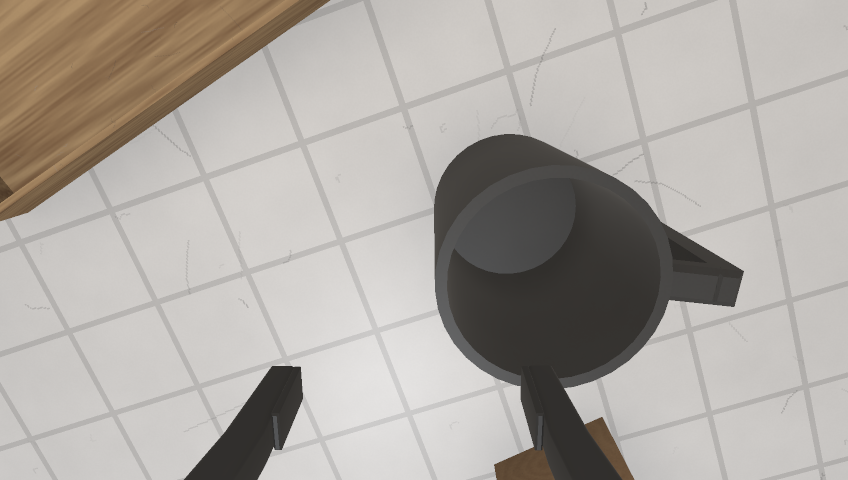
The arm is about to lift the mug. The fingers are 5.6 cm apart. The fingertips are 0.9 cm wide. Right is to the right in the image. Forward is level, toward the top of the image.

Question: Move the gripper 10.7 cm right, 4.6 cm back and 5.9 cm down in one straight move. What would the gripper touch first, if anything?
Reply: Nothing

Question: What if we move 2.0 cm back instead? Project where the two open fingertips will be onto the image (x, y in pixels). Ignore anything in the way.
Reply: [306, 450] and [517, 451]

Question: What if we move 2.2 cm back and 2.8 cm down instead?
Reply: [325, 401] and [504, 401]
